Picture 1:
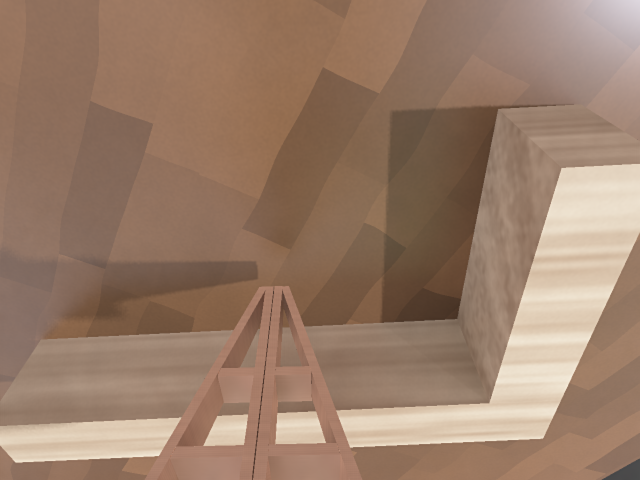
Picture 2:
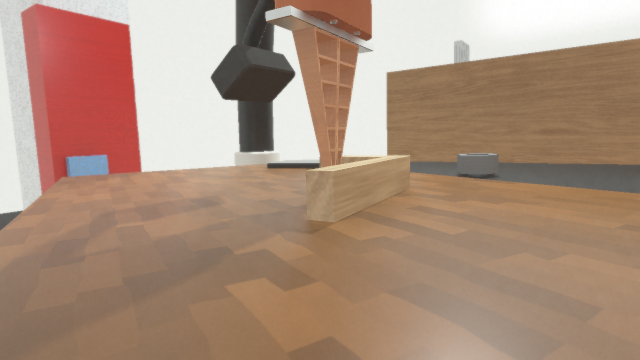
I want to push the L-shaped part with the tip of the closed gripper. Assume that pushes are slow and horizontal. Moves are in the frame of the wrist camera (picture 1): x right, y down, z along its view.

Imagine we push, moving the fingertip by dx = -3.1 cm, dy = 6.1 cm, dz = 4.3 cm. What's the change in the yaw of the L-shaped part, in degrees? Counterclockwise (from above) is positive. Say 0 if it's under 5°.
30
